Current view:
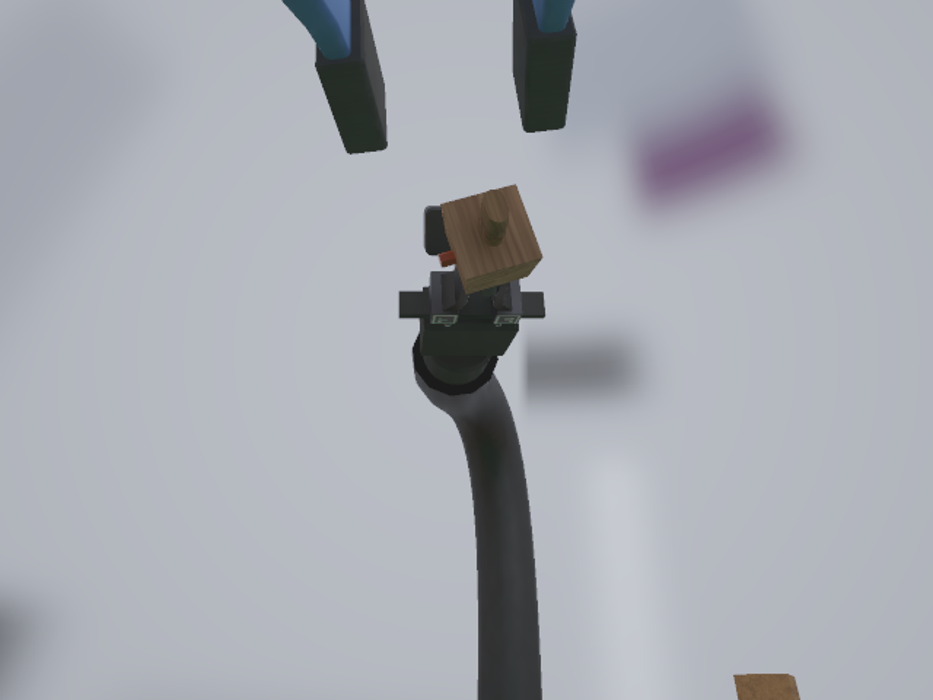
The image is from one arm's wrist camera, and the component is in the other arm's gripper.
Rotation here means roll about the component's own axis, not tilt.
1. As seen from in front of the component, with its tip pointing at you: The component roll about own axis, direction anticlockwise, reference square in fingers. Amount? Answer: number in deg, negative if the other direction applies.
15

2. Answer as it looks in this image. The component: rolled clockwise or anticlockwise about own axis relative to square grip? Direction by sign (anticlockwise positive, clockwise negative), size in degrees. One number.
15
